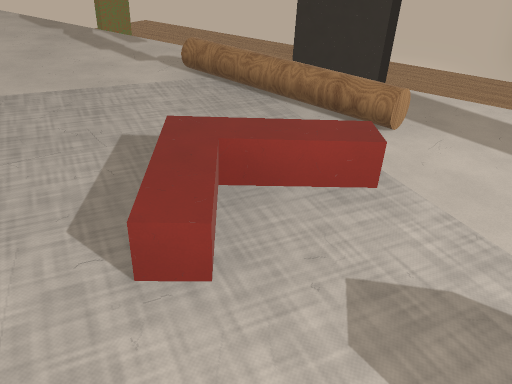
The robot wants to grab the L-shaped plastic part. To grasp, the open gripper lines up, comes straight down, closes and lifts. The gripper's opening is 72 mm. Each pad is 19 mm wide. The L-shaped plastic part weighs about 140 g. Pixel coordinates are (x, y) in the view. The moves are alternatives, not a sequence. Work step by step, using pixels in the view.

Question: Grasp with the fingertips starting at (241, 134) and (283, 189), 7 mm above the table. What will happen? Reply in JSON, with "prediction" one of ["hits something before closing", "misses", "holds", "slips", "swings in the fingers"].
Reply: Way in: clear.
The fingers overlap it by 20 mm from their tips.
Width at the pads: 34 mm
Once gripped, the pads press on it head-on.
Weight: about 140 g
Center of mass: (240, 167), 23 mm horizontally from the middle of where it's gripped
The pads can hold that.
Answer: {"prediction": "holds"}

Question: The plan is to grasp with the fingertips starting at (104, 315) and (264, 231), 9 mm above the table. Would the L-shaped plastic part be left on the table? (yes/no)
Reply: Way in: clear.
The fingers overlap it by 18 mm from their tips.
They meet a corner or a slope.
That's too steep for friction to hold.
Answer: yes

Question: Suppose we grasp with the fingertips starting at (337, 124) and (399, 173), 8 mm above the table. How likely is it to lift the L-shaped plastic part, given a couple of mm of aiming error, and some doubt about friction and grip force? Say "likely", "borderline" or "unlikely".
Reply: Way in: clear.
The fingers overlap it by 19 mm from their tips.
They only catch its edge, so the first finger pushes it aside.
Answer: unlikely

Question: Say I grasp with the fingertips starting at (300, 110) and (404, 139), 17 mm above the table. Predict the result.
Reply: Way in: clear.
Between the pads: nothing. They close 4 mm to the side of it.
Answer: The fingers miss it, and close on air.

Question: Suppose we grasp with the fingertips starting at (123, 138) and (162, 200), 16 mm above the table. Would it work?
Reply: Way in: a finger hits the L-shaped plastic part at (183, 176).
Answer: No

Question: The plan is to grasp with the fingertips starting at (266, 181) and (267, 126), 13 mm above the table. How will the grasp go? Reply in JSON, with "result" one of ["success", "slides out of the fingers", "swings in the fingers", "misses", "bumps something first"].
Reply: Way in: clear.
The fingers overlap it by 15 mm from their tips.
Width at the pads: 30 mm
Once gripped, the pads press on it about 5° from head-on.
Weight: about 140 g
Center of mass: (240, 167), 25 mm horizontally from the middle of where it's gripped
The pads can hold that.
Answer: {"result": "success"}

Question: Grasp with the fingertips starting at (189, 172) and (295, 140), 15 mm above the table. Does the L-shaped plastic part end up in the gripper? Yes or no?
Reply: Way in: a finger hits the L-shaped plastic part at (195, 157).
Answer: No
